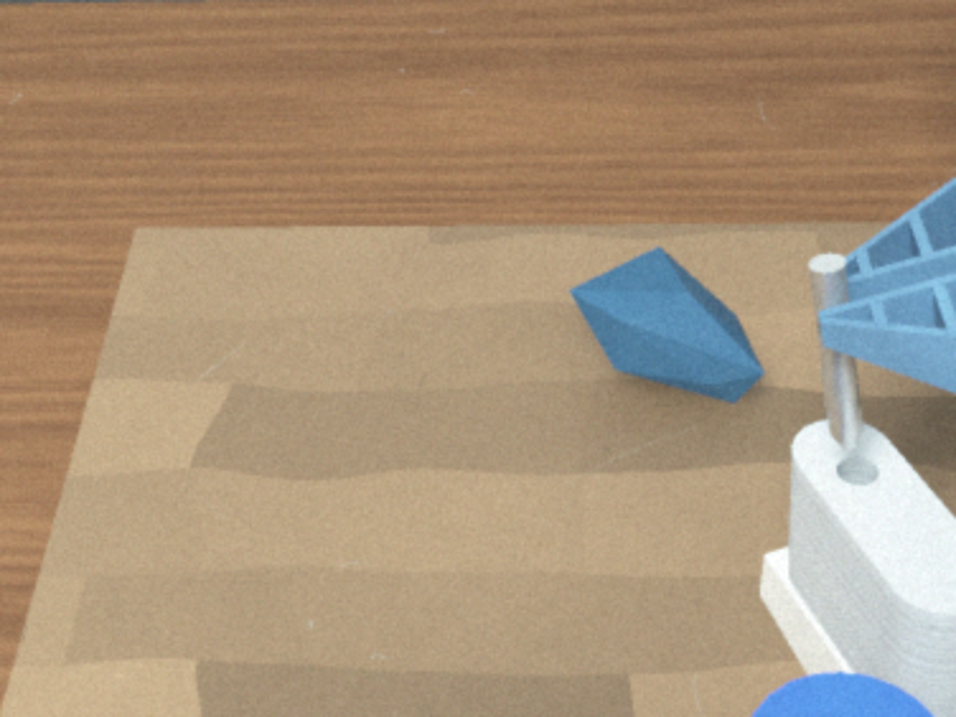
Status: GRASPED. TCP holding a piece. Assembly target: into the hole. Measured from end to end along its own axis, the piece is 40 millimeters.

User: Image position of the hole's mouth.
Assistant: [857, 471]

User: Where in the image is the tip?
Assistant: [847, 445]

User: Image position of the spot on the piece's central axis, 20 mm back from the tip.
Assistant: [837, 357]

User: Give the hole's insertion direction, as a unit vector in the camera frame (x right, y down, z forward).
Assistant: [0.09, 0.80, 0.59]

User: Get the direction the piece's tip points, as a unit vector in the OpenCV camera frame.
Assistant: [0.20, 0.85, 0.49]

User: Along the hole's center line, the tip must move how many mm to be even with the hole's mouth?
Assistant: 11 mm

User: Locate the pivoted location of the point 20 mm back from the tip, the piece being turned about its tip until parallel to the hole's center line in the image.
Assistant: [853, 362]

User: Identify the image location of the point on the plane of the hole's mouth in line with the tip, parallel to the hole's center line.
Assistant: [844, 487]

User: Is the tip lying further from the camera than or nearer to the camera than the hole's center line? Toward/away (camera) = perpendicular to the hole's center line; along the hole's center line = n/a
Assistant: Nearer

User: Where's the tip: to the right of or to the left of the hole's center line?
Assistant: Left

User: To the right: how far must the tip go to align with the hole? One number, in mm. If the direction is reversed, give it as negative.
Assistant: 2

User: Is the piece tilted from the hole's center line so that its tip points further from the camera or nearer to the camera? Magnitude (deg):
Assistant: 4° nearer

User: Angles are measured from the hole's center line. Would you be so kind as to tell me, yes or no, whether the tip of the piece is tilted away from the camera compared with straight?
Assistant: No
